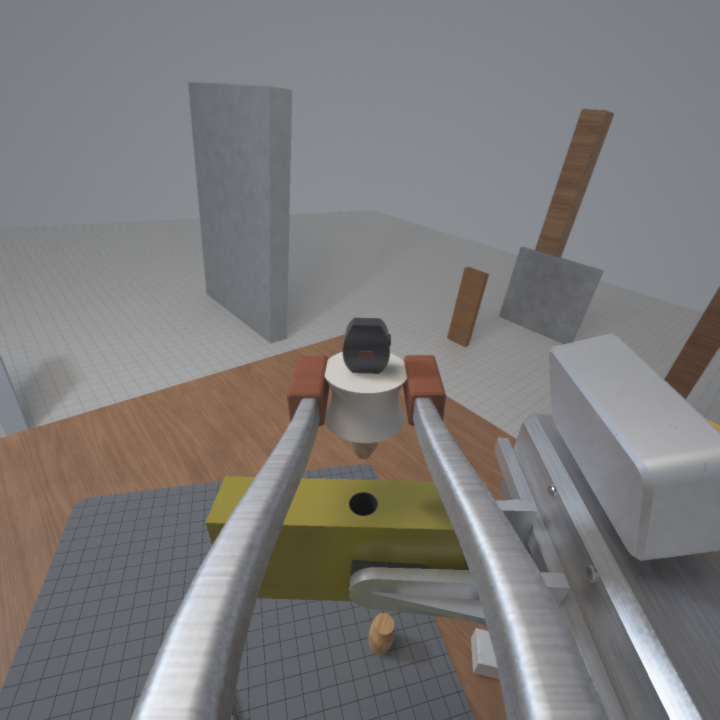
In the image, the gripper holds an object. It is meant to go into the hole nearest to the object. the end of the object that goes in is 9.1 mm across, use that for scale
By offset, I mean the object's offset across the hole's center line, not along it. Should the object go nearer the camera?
Yes
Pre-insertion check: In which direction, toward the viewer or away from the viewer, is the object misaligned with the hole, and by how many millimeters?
Away from the viewer, 3 mm
